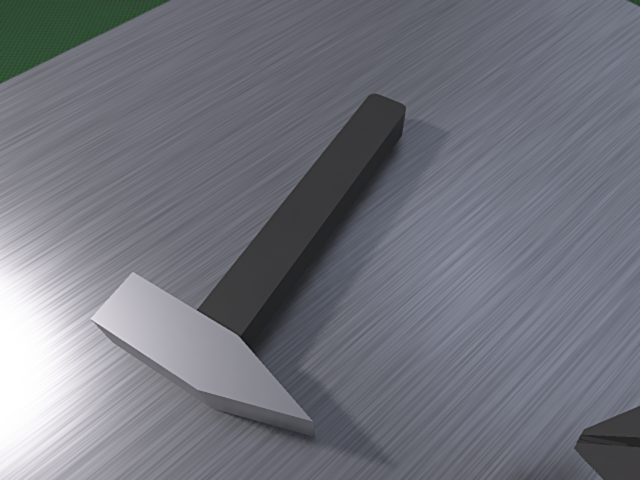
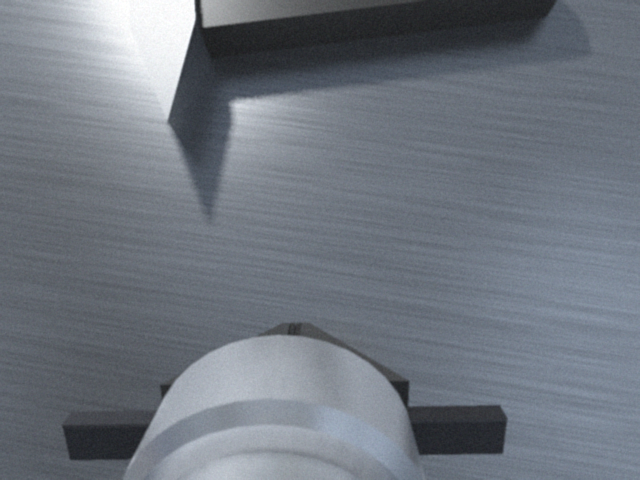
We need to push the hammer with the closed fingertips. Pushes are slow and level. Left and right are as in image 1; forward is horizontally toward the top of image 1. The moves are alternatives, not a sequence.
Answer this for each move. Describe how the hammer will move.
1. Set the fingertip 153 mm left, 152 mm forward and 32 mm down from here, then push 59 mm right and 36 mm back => It slides, and turns clockwise by about 35° (seen from above).
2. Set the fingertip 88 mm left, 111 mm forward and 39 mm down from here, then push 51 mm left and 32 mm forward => It slides, and turns counterclockwise by about 25° (seen from above).
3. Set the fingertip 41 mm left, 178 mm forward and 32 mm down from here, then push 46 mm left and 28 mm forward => It slides, and turns counterclockwise by about 10° (seen from above).
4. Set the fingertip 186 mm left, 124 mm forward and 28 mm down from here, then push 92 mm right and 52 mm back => It slides, and turns clockwise by about 55° (seen from above).
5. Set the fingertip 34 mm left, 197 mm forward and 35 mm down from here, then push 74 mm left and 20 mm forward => It slides, and turns counterclockwise by about 15° (seen from above).
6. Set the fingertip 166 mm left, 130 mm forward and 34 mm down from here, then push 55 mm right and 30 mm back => It slides, and turns clockwise by about 40° (seen from above).
